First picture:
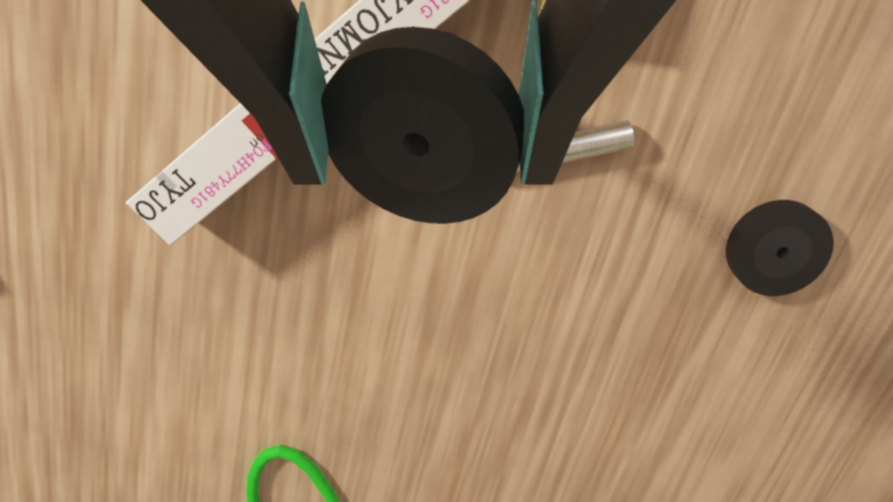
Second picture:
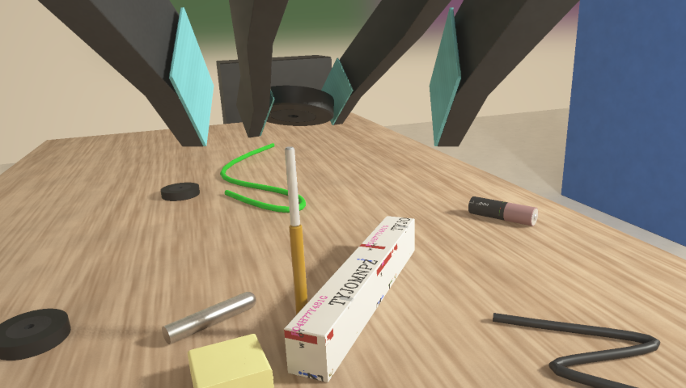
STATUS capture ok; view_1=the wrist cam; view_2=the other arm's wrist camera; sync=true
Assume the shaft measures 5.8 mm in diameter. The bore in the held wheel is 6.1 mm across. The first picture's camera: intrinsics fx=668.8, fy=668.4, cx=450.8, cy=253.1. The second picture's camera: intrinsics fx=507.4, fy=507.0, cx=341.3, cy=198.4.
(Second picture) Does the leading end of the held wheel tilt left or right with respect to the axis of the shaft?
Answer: left
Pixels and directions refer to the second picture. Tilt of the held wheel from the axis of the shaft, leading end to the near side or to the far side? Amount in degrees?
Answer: near side, 24°
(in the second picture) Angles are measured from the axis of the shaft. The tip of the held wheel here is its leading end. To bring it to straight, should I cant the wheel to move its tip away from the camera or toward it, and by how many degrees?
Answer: Tip away from the camera, 24°
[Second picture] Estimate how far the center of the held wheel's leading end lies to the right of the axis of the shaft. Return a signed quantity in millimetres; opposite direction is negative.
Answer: 3.4
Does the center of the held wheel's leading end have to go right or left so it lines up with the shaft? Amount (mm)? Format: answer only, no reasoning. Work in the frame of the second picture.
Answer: left, 3.4 mm
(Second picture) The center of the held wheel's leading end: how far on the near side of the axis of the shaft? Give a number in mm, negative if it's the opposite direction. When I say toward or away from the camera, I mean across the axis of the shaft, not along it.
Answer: -1.5
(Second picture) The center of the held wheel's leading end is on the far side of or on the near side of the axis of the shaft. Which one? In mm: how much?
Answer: far side, 1.5 mm
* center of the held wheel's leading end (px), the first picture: (429, 119)
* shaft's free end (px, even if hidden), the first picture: (446, 103)
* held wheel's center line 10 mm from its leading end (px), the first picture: (416, 144)
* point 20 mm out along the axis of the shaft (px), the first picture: (445, 122)
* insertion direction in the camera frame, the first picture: [0.01, -0.41, 0.91]
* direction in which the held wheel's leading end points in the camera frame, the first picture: [0.27, -0.68, 0.69]
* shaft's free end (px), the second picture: (289, 147)
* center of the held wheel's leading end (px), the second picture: (293, 116)
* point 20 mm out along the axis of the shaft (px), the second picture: (286, 112)
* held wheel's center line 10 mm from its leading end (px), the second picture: (293, 99)
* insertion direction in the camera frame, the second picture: [0.04, 0.95, 0.31]
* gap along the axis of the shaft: 17.5 mm
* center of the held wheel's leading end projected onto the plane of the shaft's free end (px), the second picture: (295, 146)
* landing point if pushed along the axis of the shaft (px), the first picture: (431, 103)
